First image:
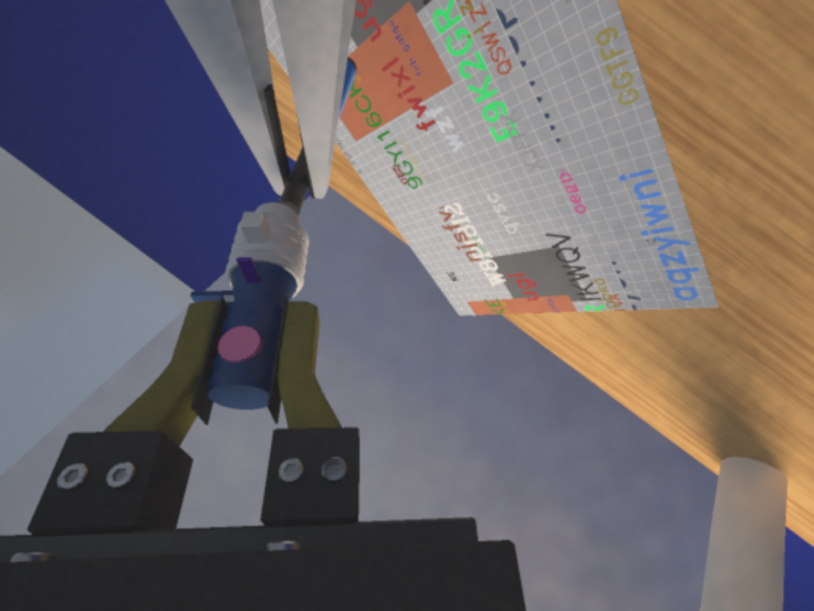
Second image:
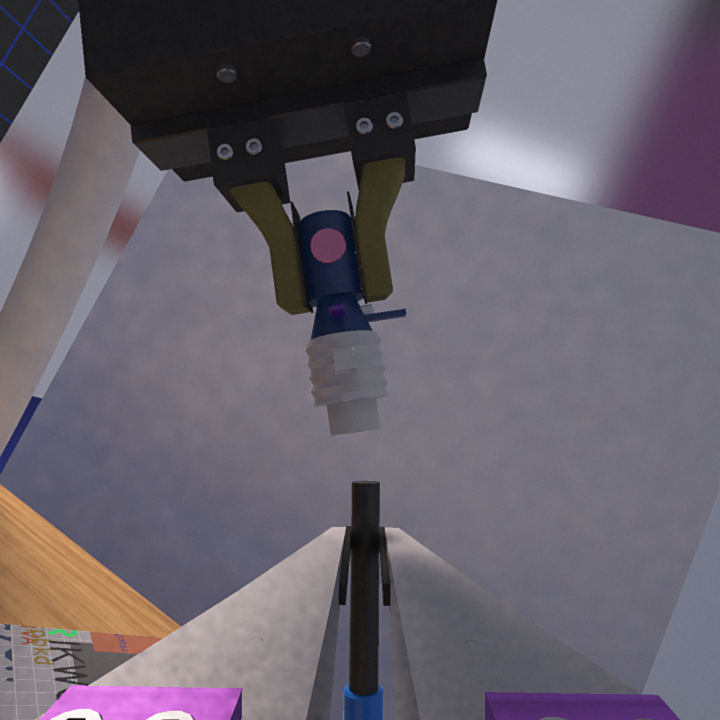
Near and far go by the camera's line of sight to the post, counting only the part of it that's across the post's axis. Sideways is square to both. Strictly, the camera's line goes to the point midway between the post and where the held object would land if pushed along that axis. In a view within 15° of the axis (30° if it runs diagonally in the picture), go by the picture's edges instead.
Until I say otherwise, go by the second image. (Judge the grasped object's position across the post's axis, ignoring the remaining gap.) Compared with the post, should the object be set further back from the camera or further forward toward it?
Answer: Further back

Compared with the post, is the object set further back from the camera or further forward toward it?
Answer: Further forward

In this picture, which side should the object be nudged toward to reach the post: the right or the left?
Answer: It should be nudged toward the right.

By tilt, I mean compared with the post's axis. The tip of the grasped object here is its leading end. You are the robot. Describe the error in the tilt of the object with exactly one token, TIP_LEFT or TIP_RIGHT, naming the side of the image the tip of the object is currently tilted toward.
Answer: TIP_RIGHT
